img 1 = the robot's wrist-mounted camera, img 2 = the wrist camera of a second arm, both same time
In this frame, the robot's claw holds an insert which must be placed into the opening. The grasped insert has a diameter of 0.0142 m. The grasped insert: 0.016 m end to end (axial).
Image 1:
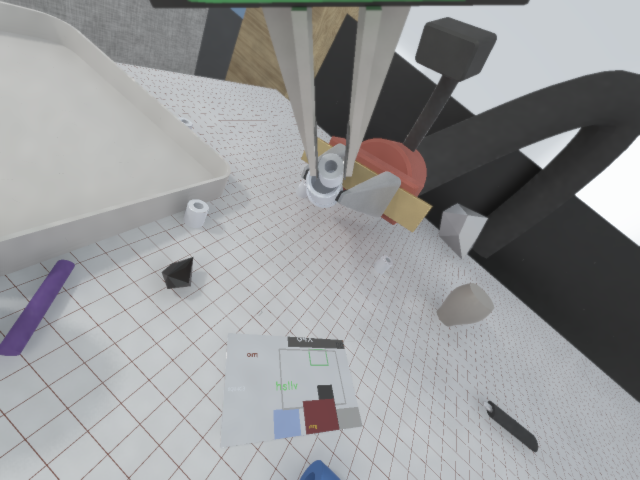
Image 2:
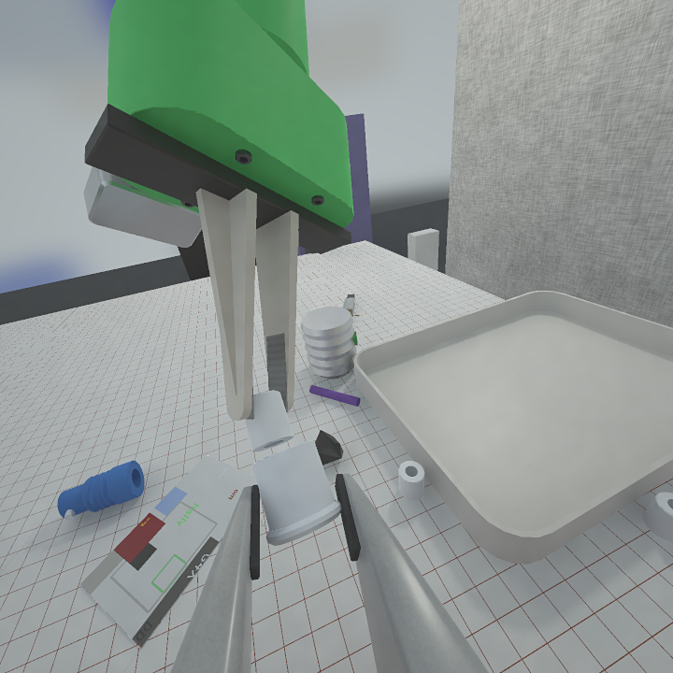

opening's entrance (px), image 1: (324, 180)
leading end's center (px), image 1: (331, 175)
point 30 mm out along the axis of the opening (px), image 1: (323, 161)
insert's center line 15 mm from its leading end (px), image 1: (330, 167)
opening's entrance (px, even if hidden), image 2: (283, 452)
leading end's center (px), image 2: (273, 444)
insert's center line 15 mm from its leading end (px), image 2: (261, 402)
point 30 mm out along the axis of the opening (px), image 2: (259, 373)
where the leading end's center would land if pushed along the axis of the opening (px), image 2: (276, 454)
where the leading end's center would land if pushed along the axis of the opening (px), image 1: (331, 177)
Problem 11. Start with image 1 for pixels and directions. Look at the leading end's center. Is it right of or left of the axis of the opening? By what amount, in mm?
right, 4.3 mm
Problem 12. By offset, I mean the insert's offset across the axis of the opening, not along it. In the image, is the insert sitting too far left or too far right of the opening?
Right
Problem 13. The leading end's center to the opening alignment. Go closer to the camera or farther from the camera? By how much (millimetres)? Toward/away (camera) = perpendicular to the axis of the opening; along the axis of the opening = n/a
closer, 1.4 mm
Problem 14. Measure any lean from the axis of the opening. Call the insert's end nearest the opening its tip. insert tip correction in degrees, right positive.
-2.0
